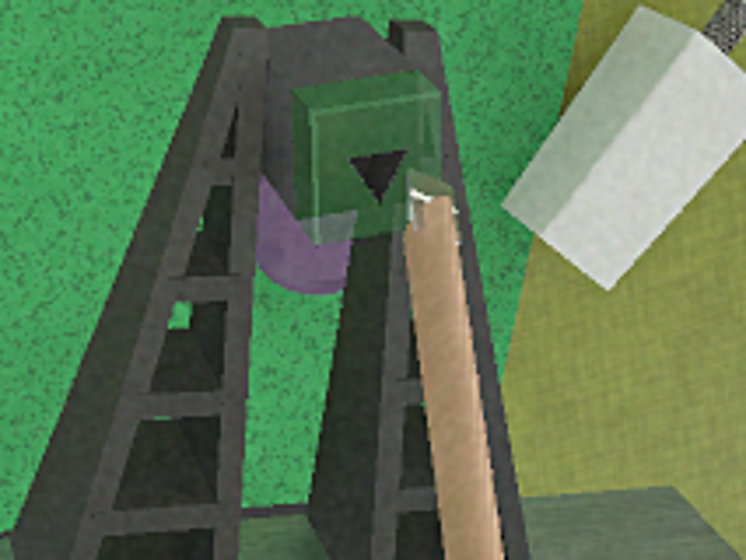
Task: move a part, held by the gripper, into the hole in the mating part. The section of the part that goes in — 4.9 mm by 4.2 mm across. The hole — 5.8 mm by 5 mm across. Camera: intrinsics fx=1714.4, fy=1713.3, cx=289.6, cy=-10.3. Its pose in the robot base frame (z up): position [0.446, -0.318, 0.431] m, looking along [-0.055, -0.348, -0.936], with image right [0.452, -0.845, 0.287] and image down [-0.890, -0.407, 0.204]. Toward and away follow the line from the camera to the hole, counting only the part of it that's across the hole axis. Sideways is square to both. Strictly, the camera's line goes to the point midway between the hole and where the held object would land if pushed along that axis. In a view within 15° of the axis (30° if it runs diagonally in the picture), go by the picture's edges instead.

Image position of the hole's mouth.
x=379, y=170

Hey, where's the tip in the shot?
x=422, y=186

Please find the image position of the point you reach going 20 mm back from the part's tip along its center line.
x=443, y=334

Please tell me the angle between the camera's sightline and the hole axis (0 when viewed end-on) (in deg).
31

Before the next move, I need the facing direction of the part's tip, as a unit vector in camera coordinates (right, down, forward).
[-0.02, -0.53, 0.85]

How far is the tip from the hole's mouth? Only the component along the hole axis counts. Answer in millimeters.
2.5 mm

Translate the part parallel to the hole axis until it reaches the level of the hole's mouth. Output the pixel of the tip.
x=412, y=175

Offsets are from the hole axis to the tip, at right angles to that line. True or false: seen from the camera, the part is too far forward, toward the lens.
False

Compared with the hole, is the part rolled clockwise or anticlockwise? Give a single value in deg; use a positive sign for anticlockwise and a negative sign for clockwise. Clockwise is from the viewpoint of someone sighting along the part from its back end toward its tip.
-29

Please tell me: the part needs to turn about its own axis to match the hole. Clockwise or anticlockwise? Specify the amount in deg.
29 degrees anticlockwise

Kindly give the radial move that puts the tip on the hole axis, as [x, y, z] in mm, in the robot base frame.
[-0.9, 3.5, 0.1]

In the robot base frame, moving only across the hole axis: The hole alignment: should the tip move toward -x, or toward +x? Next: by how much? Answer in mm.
0.9 mm -x

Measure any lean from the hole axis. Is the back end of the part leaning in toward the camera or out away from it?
away

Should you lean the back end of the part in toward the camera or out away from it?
toward

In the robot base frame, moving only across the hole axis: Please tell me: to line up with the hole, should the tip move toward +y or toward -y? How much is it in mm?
3.5 mm +y

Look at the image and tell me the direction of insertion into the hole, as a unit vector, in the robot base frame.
[0.08, 0.05, -1.00]
